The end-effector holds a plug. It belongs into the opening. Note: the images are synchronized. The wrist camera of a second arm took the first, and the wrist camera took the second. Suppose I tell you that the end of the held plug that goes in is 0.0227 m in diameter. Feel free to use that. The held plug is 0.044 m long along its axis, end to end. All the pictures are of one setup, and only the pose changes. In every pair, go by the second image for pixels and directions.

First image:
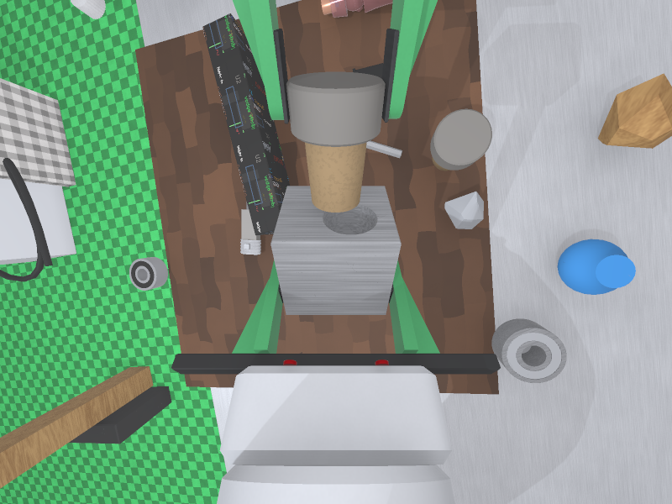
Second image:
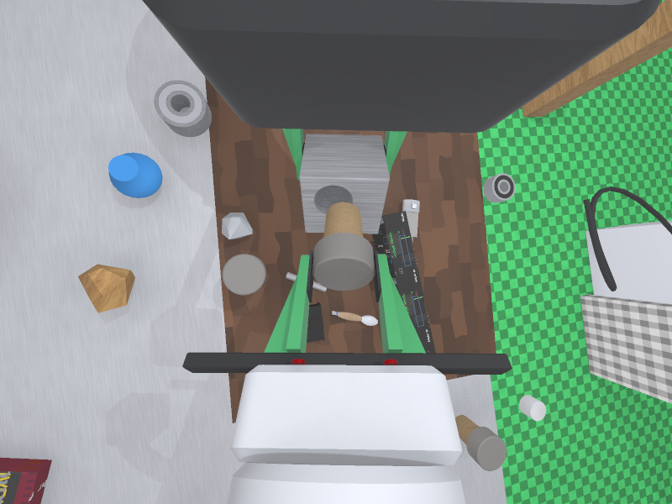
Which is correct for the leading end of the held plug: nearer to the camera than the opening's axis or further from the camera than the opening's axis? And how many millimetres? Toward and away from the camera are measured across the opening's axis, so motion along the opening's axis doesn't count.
Further, 6.2 mm
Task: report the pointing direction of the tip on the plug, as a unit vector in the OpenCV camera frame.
[0.01, -0.79, 0.62]

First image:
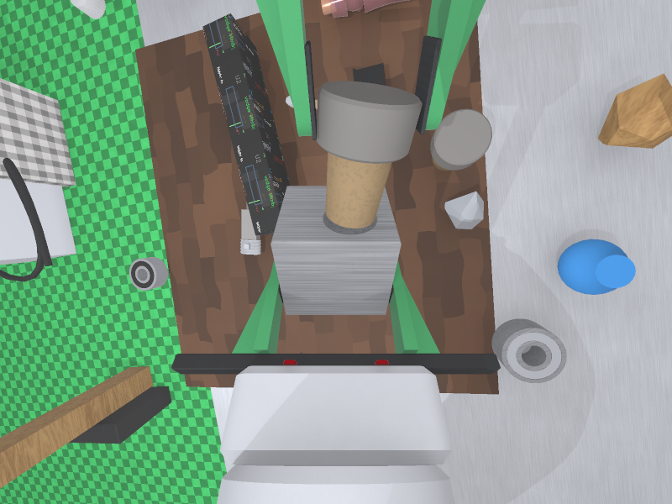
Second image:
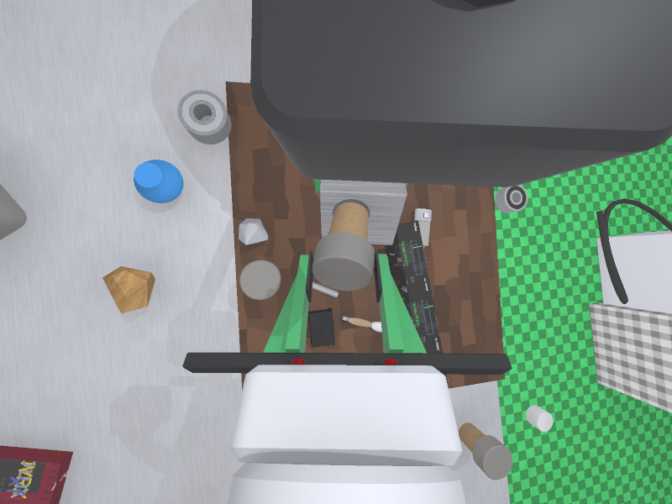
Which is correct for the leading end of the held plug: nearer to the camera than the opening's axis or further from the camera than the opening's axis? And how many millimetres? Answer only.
Nearer, 2.1 mm
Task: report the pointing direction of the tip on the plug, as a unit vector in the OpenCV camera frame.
[0.15, -0.78, 0.61]
